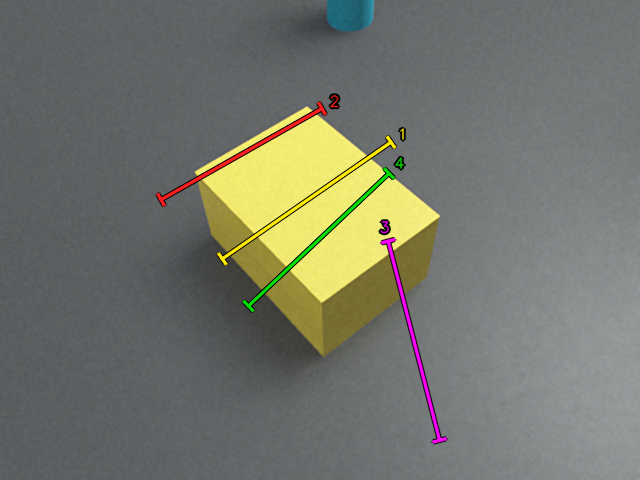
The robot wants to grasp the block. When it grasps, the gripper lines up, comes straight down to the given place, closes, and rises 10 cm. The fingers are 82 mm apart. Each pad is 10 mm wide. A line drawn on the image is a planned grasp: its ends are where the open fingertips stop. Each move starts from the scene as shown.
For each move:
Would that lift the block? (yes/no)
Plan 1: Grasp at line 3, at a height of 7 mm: no
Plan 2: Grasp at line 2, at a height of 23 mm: no
